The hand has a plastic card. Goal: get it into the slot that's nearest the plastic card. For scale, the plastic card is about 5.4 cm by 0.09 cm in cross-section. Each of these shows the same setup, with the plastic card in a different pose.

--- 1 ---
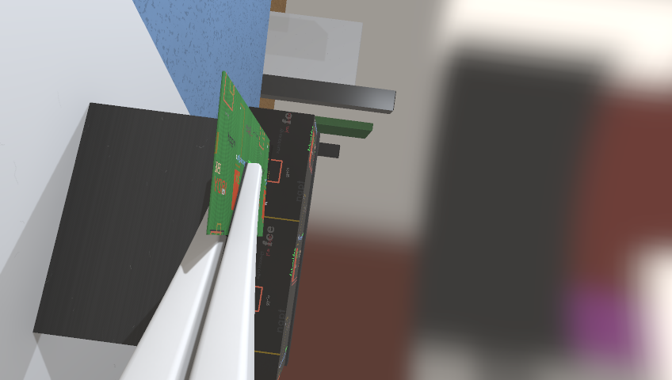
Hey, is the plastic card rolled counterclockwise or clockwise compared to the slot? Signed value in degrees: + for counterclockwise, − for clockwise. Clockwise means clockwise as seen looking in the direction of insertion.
5

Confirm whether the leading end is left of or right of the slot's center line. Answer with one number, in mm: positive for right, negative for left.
2

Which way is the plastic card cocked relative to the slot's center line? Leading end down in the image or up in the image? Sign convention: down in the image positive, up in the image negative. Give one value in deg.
0

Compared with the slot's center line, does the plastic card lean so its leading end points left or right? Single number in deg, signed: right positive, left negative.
0

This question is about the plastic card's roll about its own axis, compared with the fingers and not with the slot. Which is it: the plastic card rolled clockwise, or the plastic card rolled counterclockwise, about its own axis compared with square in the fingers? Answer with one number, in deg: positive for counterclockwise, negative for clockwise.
0

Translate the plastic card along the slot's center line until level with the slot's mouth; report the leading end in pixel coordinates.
(269, 190)

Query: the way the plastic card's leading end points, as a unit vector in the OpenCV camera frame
[-0.01, 0.15, 0.99]

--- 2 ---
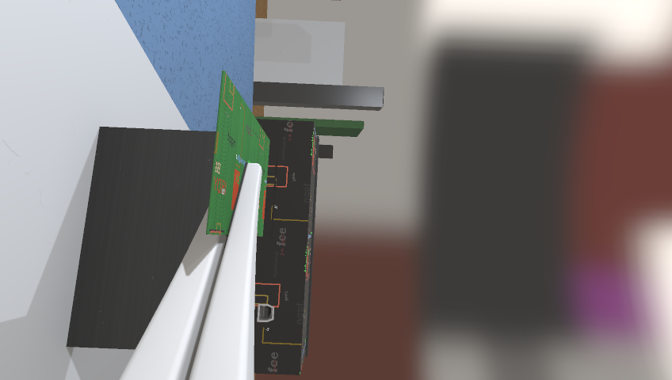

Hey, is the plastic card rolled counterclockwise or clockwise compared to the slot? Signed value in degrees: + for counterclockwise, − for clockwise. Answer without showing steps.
0

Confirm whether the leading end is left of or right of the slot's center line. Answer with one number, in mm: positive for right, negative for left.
0

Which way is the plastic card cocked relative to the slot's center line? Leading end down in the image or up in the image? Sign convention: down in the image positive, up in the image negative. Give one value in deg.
0

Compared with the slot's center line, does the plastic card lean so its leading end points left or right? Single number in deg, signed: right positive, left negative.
0

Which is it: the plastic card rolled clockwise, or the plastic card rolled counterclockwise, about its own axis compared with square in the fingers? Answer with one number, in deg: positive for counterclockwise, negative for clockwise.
0

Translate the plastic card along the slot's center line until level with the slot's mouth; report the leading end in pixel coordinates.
(274, 194)

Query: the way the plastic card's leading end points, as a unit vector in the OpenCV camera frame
[-0.01, 0.16, 0.99]

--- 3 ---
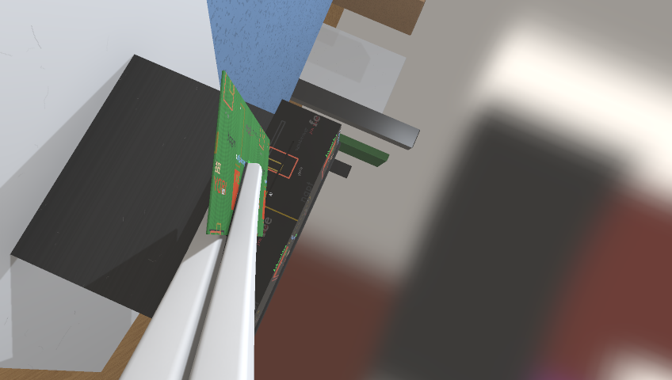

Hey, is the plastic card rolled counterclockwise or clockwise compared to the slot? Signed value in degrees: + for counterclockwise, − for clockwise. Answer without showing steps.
21

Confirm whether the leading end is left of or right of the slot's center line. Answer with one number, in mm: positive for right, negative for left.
-3

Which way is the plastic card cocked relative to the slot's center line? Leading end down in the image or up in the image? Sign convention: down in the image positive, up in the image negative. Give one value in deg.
-3

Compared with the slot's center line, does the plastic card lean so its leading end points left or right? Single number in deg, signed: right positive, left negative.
2

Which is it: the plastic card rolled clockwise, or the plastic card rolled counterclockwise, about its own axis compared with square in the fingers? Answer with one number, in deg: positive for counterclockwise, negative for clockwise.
0

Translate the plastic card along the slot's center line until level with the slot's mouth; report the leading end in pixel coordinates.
(268, 191)

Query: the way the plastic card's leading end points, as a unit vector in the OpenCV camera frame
[-0.01, 0.16, 0.99]

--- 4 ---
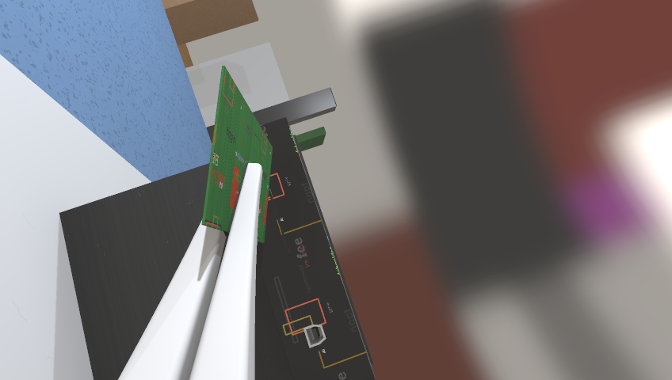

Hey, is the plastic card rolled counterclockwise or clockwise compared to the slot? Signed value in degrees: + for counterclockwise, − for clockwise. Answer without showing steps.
-22

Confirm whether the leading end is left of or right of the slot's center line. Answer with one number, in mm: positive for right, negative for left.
-3

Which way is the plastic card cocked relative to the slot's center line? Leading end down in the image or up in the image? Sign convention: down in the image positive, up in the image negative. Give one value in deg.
3

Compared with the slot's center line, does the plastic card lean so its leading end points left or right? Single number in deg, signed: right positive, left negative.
1

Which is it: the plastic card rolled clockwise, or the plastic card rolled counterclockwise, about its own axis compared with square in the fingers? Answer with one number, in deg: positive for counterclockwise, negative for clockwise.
0

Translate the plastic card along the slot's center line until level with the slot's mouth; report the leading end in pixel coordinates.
(270, 195)

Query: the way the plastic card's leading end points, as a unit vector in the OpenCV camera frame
[0.01, 0.23, 0.97]

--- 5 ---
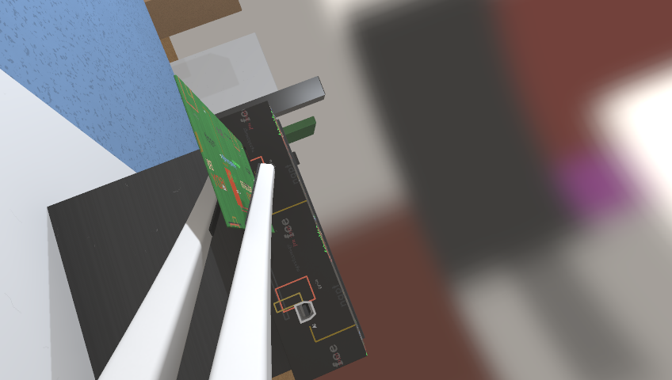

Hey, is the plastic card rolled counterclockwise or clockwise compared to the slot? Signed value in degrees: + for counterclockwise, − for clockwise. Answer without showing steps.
0

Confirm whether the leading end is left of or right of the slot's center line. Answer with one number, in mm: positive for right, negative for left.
0

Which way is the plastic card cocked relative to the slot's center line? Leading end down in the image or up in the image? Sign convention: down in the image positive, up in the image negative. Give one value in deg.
0

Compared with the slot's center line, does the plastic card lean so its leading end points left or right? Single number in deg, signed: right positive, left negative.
0

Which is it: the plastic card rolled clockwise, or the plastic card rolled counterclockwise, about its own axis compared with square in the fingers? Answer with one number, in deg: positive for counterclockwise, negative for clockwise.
24

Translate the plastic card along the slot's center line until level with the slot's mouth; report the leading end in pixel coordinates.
(260, 189)

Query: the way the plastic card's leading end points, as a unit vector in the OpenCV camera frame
[-0.01, 0.16, 0.99]

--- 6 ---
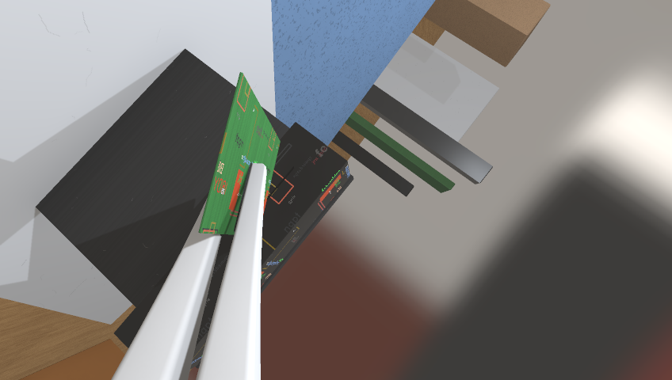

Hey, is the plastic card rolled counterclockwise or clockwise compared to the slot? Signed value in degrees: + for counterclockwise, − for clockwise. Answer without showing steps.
28

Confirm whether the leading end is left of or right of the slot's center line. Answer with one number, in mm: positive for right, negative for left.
5

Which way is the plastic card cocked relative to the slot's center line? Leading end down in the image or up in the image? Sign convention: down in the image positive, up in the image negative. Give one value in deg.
-4

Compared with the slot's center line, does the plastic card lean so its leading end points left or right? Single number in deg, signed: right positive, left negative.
-5

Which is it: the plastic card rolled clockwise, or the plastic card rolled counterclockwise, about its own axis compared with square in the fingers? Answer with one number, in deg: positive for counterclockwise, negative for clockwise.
-9

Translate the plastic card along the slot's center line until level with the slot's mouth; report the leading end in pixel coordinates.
(273, 191)

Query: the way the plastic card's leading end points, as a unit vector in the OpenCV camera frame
[-0.01, 0.16, 0.99]

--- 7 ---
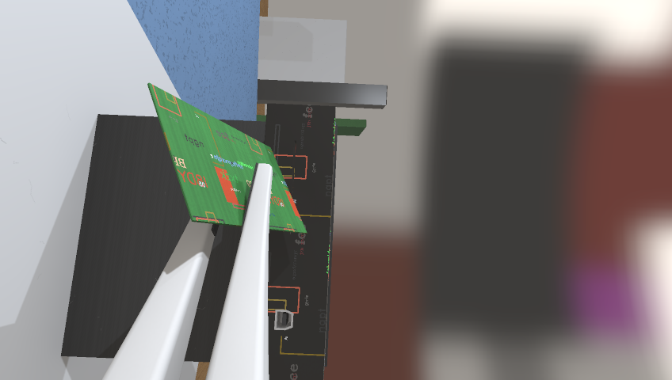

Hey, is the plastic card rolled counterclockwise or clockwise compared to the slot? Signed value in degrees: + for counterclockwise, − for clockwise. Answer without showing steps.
28

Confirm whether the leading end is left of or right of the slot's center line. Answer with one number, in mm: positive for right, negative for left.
-2

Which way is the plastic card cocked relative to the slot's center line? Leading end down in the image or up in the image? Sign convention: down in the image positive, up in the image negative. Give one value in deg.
2

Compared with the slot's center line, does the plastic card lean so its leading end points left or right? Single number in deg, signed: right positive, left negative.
19

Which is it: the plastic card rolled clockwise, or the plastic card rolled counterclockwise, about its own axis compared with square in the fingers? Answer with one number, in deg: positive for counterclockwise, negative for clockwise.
28

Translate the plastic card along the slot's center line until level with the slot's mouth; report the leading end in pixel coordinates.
(289, 190)

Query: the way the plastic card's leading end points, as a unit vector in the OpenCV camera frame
[0.32, 0.18, 0.93]

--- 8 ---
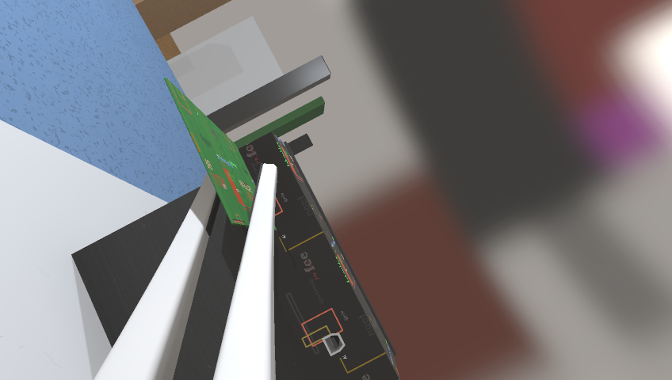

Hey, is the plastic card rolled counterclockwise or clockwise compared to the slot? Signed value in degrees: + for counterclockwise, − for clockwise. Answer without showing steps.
0

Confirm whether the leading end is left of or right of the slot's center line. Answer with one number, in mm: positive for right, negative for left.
-10

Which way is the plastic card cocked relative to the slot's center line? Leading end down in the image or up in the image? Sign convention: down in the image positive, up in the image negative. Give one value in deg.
4

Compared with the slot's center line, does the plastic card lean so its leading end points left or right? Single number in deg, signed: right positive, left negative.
-3

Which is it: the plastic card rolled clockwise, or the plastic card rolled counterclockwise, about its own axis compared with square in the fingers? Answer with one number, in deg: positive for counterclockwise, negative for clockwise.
30

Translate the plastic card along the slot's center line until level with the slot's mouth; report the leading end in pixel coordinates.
(258, 187)

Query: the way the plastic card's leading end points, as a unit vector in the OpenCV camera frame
[-0.01, 0.16, 0.99]
